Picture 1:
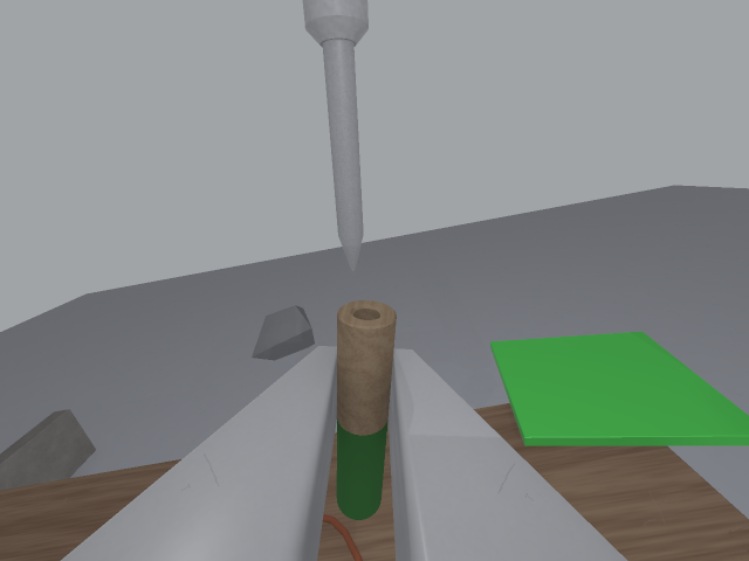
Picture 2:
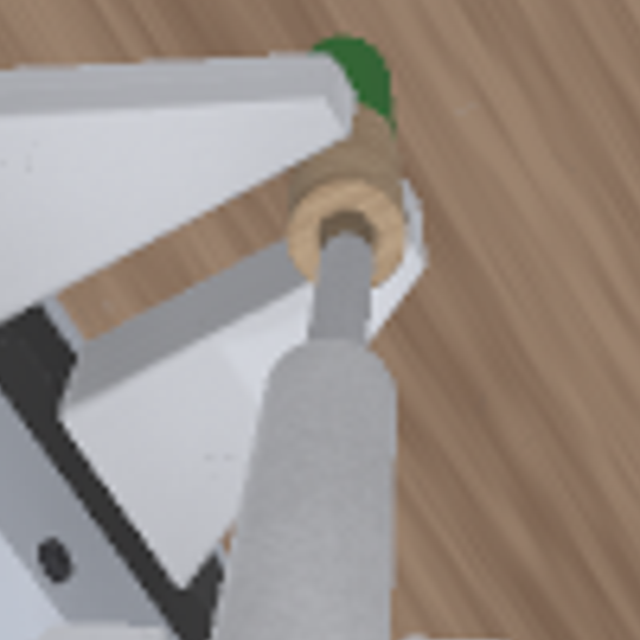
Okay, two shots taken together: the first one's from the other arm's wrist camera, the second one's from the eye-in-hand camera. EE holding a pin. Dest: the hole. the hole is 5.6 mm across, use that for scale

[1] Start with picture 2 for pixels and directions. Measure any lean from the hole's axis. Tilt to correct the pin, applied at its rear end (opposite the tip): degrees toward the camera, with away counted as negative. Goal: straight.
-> -4°

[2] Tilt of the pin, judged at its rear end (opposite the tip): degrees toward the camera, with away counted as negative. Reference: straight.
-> 4°

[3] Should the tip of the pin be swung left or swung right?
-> It should be swung left.

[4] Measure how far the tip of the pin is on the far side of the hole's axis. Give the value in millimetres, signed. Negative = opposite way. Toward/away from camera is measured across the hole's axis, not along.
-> -4

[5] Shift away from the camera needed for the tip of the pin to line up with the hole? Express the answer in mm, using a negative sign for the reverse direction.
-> +4
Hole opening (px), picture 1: [367, 312]
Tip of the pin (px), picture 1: [353, 270]
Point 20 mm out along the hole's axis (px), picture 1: [371, 213]
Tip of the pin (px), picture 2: [349, 235]
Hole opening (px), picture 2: [346, 240]
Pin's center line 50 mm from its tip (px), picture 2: [322, 462]
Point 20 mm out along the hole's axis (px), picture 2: [348, 323]
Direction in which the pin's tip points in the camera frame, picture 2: [0.05, -0.31, 0.95]
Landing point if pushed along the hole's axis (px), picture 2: [348, 205]
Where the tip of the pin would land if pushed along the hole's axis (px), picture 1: [352, 307]
